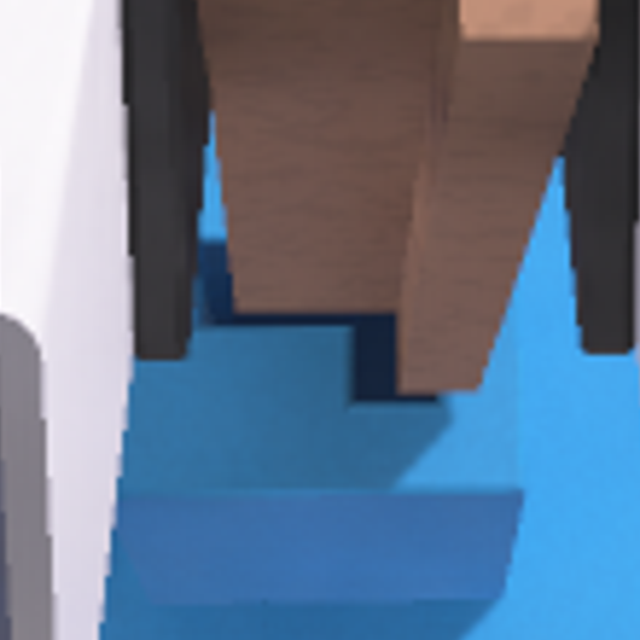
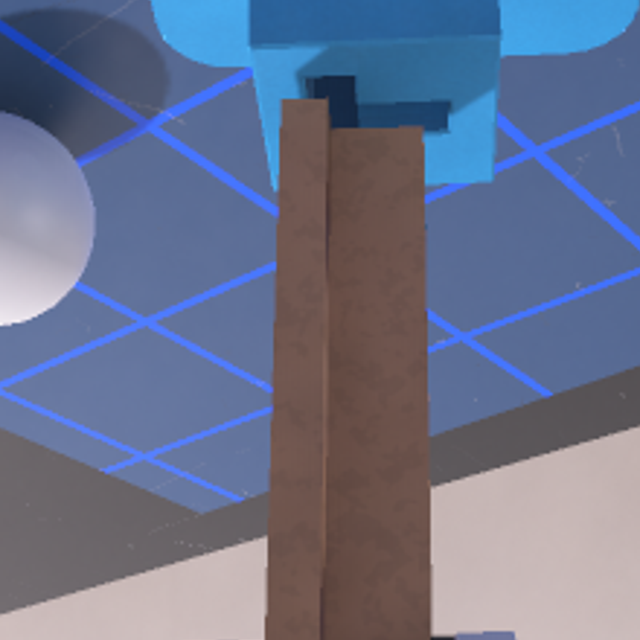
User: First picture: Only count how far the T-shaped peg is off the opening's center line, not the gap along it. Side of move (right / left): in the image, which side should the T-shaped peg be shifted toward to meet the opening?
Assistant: Left
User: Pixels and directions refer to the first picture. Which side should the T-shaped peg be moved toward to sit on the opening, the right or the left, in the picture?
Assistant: left
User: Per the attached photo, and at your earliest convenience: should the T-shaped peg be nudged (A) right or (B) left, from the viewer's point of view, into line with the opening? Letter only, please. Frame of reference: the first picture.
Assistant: B
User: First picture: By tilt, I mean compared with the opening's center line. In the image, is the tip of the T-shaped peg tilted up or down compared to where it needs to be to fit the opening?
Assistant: up
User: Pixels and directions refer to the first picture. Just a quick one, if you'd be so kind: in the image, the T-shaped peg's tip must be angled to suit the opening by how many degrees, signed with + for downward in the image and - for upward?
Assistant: +3°
